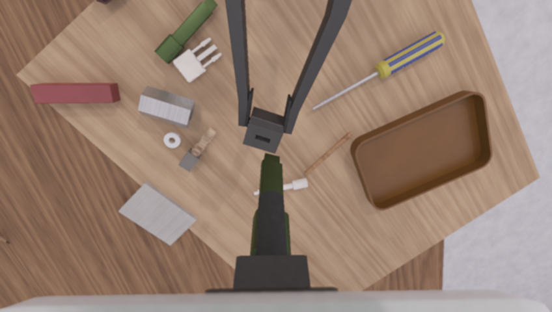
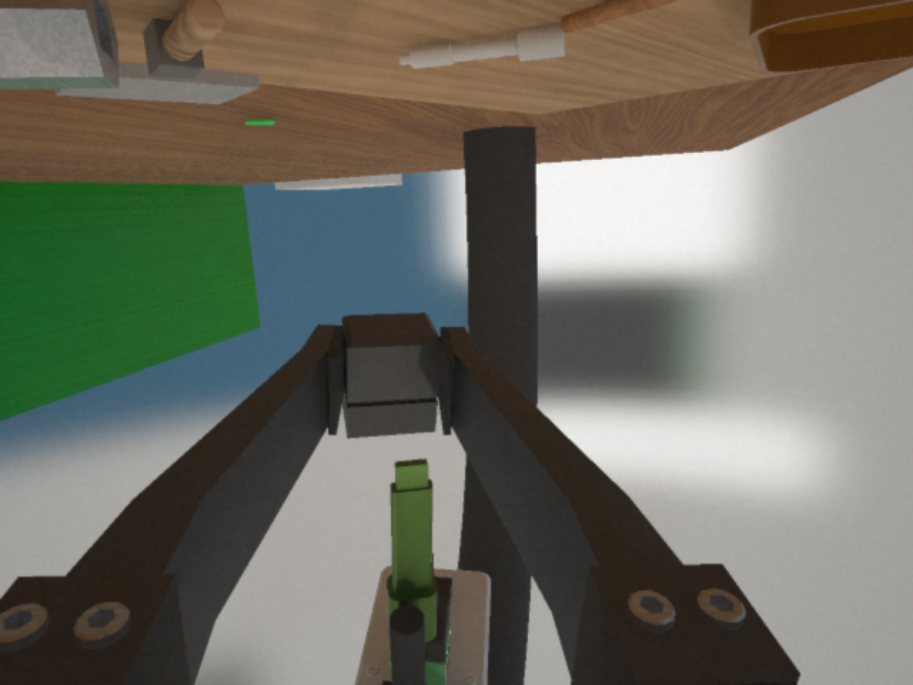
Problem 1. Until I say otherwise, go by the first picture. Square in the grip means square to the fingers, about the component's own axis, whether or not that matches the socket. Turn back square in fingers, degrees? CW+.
-17°

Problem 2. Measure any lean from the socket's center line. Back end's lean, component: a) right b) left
a

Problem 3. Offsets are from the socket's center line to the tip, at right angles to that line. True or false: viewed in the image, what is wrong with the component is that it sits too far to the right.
True

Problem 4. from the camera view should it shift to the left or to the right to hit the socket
to the left

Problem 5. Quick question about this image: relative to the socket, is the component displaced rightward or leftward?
It's displaced rightward.

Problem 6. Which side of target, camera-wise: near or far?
Far.

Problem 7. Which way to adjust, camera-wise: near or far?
Near.

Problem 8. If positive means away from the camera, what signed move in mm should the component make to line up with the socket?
-1.4 mm
